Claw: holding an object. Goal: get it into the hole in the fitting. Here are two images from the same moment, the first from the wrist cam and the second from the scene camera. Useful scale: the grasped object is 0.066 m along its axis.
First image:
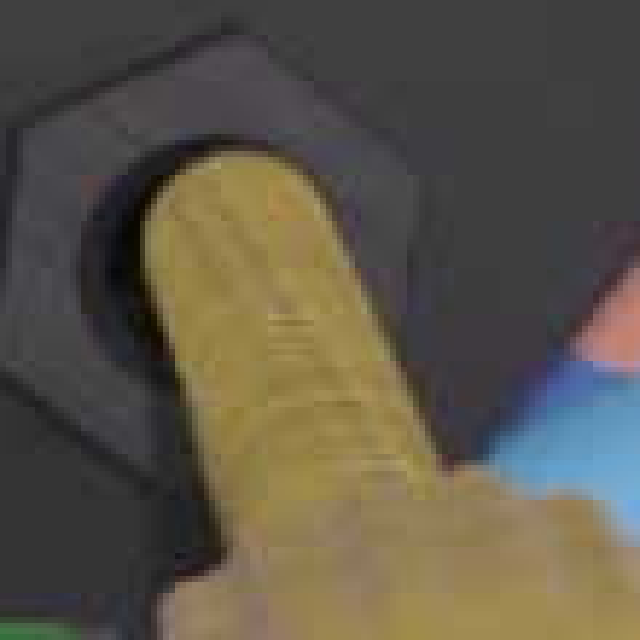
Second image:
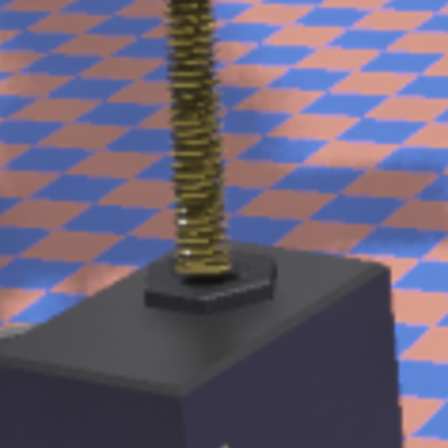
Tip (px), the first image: (235, 237)
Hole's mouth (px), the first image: (209, 269)
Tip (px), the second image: (202, 270)
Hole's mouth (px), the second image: (209, 271)
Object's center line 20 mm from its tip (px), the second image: (197, 153)
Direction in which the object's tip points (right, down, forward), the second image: [0.02, 0.96, 0.28]
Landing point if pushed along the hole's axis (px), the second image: (203, 276)
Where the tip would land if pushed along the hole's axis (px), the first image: (231, 234)

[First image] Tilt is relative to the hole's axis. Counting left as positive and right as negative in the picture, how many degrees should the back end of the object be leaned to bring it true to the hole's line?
-3.4°

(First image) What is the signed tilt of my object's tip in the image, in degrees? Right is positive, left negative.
3.4°

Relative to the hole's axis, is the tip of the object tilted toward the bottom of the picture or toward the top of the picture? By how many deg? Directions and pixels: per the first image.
Up, 11.8°

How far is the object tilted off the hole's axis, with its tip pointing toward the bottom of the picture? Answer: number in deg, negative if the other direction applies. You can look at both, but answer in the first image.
-11.8

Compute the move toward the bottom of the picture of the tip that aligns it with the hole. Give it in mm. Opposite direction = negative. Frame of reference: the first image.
1.8

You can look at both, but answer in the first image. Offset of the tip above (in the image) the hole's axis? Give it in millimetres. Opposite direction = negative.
1.8

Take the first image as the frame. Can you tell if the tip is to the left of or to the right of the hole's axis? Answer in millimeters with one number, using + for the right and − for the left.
1.1

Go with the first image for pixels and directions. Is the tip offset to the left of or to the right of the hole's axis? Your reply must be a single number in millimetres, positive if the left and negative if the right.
-1.1

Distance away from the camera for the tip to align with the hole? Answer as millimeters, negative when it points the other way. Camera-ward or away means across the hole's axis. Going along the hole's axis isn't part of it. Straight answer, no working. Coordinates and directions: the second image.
1.8

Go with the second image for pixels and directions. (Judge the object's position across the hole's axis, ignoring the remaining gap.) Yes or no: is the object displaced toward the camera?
Yes

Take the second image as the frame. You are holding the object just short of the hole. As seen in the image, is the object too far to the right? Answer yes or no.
No

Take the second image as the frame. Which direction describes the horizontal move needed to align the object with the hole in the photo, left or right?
Right
